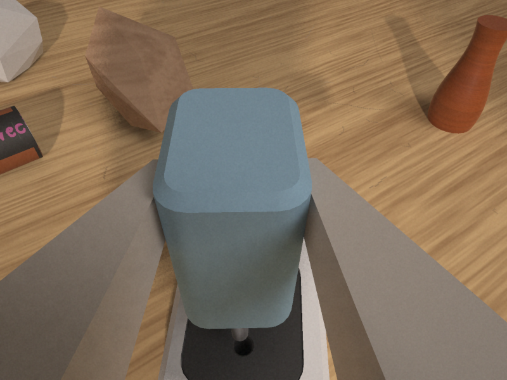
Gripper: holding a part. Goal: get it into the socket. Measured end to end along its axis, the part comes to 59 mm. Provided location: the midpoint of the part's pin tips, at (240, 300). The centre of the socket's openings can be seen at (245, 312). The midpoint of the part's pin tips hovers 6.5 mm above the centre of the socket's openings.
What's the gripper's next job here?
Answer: Roll the part 4° clockwise, as seen from its back end. Move the part 1.5 mm right and 0.7 mm to the near side. Then slide it straight in.
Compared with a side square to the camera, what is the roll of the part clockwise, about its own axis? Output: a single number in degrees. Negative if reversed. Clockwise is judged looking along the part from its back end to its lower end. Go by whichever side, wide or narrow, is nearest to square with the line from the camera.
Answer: 2
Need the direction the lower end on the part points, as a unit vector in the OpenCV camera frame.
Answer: [-0.01, 0.69, 0.73]
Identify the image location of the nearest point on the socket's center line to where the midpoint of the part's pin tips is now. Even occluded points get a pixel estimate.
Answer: (245, 302)
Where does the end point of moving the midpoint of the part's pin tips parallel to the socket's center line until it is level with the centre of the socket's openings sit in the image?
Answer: (240, 310)
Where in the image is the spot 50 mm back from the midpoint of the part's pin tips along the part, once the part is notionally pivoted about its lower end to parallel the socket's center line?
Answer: (236, 175)
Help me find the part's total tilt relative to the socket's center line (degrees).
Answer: 1°
